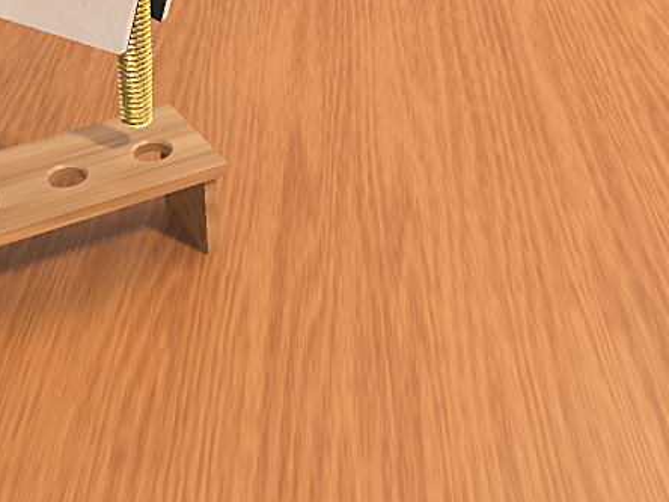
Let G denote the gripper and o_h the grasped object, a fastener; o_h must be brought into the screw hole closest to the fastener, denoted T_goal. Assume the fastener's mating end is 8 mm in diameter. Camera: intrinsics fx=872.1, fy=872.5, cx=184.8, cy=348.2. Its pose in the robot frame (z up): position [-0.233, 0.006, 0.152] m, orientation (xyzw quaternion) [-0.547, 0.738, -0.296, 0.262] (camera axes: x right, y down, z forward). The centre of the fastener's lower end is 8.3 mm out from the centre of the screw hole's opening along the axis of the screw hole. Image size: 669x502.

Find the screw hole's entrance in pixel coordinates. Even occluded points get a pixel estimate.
(151, 150)
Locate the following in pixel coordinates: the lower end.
(136, 119)
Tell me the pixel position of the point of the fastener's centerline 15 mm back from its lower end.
(134, 62)
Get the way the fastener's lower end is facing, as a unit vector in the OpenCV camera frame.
[-0.01, 0.68, 0.73]
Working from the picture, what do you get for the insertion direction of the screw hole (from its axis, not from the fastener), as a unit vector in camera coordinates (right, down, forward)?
[0.06, 0.72, 0.69]
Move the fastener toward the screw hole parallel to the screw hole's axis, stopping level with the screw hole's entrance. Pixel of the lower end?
(139, 150)
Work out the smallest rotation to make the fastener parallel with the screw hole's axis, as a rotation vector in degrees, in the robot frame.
[-3, 5, 0]
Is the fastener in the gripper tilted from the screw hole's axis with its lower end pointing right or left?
Left
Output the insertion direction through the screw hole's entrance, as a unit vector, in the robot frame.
[0.00, 0.00, -1.00]
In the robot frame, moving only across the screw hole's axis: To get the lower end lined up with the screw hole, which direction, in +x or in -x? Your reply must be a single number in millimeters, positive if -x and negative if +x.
1
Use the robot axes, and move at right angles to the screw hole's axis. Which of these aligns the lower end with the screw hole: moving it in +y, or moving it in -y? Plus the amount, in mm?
3 mm -y
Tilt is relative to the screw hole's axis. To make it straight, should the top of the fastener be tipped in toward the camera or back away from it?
It should be tipped 4 degrees back away from the camera.
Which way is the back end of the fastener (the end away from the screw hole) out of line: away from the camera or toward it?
Toward it
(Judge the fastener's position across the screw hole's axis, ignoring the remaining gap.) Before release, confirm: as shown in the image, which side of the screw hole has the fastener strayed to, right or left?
Left
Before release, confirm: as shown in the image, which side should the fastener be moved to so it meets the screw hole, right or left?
Right
